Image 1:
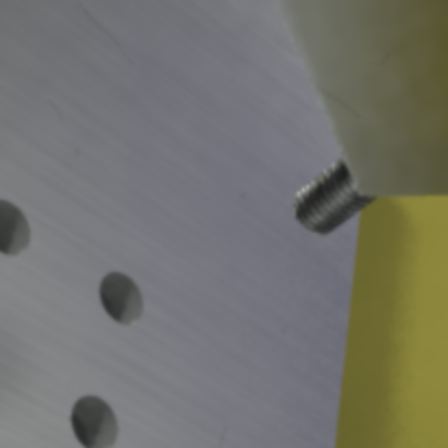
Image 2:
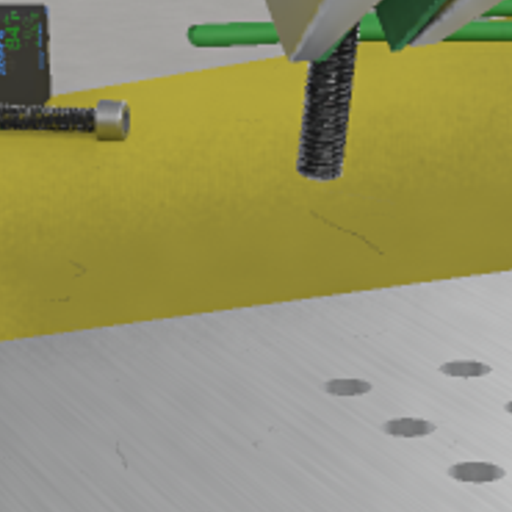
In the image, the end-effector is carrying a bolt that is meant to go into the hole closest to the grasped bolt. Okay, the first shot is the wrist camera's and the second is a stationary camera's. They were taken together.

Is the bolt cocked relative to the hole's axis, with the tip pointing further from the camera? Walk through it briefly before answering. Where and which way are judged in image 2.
If it were straight, the bolt would be seen about 76° from end-on
It's seen about 65° from end-on
Its rear end leans 76 - 65 = 11° nearer to the camera, so its tip points further from the camera
Answer: Yes

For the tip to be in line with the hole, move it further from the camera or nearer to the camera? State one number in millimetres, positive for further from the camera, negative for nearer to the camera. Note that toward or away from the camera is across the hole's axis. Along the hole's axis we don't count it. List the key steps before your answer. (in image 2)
Image 2: tip at (318, 171), hole at (346, 387)
Image 1: tip at (313, 213), hole at (121, 298)
Let g be the gap along the axis, d the offset away from image 2's camera, and s the offset to the right in image 2
s ≈ -2.7 mm
In image 2 it looks 22.5 mm out along the axis: 0.95 g + 0.32 d = 22.5
In image 1 it looks 0.6 mm across the axis (down is positive): 0.96 d + 0.28 s = 0.6
Solving: g = 23.2 mm, d = 1.4 mm
Answer: -1.4

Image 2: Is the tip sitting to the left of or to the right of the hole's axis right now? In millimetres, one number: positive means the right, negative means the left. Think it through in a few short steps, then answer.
Tip at (318, 171), hole at (346, 387)
Gap along the axis ≈ 23.3 mm
Pushed straight in, it lands at (320, 382)
Its miss has a component of 25.7 px to the left
Scale that way ≈ 9.42 px/mm
Offset = 25.7 / 9.42 = 2.7 mm
Answer: -2.7

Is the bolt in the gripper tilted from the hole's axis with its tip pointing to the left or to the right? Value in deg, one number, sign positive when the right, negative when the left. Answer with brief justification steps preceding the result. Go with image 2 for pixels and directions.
Tip at (318, 171)
10 mm back along its center line: (329, 83)
If it were straight, that would be at (318, 77)
The difference has a component of 11.0 px to the right
At about 9.73 px/mm, that's 11.0 / 9.73 = 1.1 mm
Its rear end leans asin(1.1 / 10) = 6° that way, so its tip points to the left
Answer: -6
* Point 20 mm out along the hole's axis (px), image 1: (267, 228)
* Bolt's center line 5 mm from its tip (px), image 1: (343, 189)
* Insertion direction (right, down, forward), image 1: [-0.79, 0.34, 0.51]
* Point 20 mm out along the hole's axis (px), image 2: (345, 204)
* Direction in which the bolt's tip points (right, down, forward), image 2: [-0.06, 0.89, 0.44]
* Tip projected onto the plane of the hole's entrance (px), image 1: (143, 294)

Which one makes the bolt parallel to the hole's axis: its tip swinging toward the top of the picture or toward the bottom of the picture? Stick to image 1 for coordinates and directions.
Up

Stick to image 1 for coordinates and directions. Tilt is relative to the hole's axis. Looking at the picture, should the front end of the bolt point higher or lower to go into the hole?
higher
